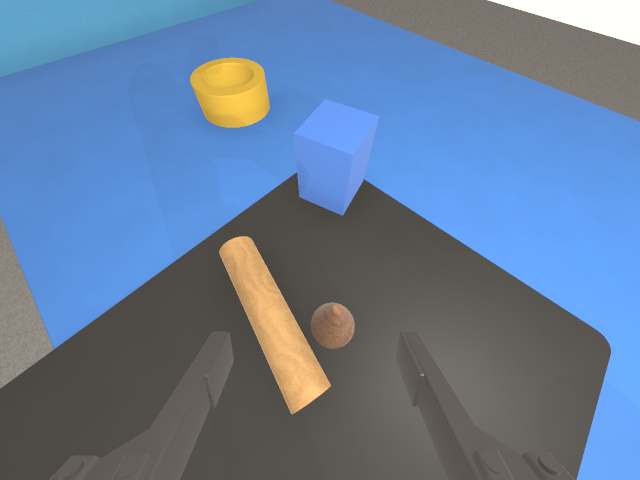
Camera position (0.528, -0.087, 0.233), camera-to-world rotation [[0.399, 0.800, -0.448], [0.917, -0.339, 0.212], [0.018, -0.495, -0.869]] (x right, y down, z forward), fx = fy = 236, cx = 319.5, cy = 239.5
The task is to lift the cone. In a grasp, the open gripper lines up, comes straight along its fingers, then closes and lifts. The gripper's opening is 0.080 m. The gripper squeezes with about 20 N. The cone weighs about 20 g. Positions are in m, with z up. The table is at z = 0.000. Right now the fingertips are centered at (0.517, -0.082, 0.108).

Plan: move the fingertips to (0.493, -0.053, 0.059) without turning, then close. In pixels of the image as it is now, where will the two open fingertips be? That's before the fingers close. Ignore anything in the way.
(284, 302) and (392, 303)

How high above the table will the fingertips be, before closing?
0.059 m

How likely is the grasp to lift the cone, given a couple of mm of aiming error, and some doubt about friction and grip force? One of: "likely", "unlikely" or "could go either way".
likely

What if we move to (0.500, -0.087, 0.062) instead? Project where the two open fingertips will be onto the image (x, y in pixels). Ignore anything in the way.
(239, 330) and (357, 330)

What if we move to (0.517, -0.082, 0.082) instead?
(245, 351) and (383, 350)

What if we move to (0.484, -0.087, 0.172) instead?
(128, 222) and (387, 224)

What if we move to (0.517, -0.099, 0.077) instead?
(219, 364) and (356, 364)

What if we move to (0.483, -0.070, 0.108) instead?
(238, 275) and (381, 275)

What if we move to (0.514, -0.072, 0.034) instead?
(272, 346) and (376, 346)

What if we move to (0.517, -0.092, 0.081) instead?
(229, 359) and (368, 358)

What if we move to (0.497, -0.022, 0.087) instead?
(326, 279) and (447, 279)
